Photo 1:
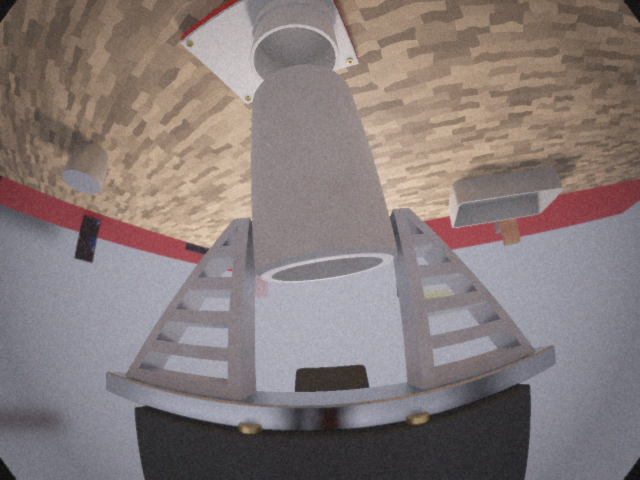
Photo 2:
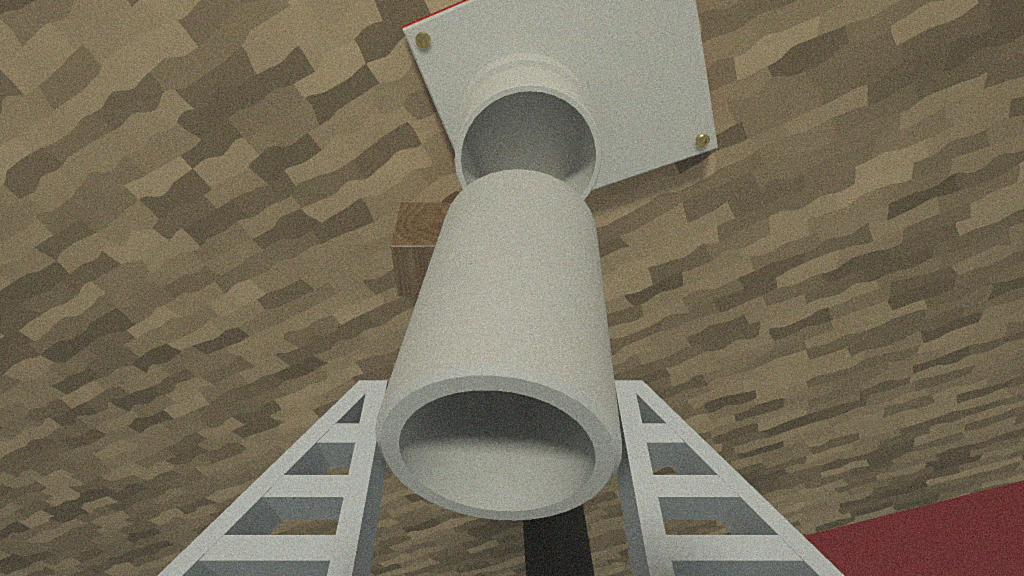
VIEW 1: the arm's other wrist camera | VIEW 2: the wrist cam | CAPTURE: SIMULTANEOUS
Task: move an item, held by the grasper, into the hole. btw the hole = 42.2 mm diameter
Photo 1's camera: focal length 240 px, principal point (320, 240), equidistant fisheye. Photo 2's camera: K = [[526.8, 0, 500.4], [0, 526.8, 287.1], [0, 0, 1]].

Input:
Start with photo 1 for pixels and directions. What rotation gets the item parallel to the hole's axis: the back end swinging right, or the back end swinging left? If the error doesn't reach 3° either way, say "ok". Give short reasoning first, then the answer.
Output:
Leading end at (302, 105)
50 mm back along its center line: (320, 223)
If it were straight, that would be at (306, 227)
The difference has a component of 13.2 px right
At about 3.38 px/mm, that's 13.2 / 3.38 = 3.9 mm
Its back end leans asin(3.9 / 50) = 4° that way, so its leading end points left
Final answer: Left
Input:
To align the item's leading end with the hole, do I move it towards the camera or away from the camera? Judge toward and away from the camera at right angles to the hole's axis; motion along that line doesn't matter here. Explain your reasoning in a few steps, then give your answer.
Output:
Photo 1: leading end at (302, 105), hole at (294, 61)
Photo 2: leading end at (519, 241), hole at (528, 161)
Let g be the gap along the axis, d the offset away from photo 1's camera, and s the offset to the right in photo 1
s ≈ 3.4 mm
In photo 1 it looks 18.0 mm out along the axis: 0.57 g + 0.82 d - 0.02 s = 18.0
In photo 2 it looks 19.2 mm out along the axis: 0.34 g - 0.91 d - 0.22 s = 19.2
Solving: g = 41.1 mm, d = -6.6 mm
Final answer: Away
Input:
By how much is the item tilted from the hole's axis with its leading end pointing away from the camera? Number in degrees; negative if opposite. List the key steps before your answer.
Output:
If it were straight, the item would be seen about 45° from end-on
It's seen about 41° from end-on
Its back end leans 45 - 41 = 4° towards the camera, so its leading end points away from the camera
Final answer: 4
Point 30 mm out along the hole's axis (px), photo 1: (294, 98)
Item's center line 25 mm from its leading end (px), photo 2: (512, 302)
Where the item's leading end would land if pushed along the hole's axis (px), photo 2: (515, 179)
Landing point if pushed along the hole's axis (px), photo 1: (301, 51)
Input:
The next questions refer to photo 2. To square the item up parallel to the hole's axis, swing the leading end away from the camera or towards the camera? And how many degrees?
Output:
Away, 3°
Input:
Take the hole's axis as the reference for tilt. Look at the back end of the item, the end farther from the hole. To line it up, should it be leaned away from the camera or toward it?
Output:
Toward it
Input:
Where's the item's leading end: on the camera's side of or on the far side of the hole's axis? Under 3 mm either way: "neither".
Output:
Far side
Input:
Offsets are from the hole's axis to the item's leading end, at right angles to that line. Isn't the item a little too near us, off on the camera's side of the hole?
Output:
No
